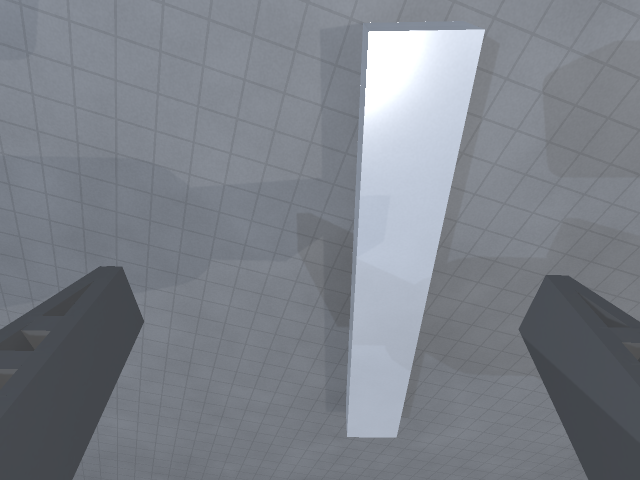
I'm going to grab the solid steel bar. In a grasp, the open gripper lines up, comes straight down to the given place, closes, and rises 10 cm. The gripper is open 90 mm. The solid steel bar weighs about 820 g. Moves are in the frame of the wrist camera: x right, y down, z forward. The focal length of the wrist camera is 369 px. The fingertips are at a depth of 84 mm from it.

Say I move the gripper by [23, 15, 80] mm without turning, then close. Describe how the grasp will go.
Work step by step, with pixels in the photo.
Open fingertips: [276, 302] and [479, 306]
Their height above the table: 7 mm
Way in: clear.
The fingers overlap it by 10 mm from their tips.
Width at the pads: 28 mm
Once gripped, the pads press on it head-on.
Weight: about 820 g
Center of mass: [385, 299], 5 mm horizontally from the middle of where it's gripped
The pads can hold that.
Answer: It's held firmly, and lifts cleanly.
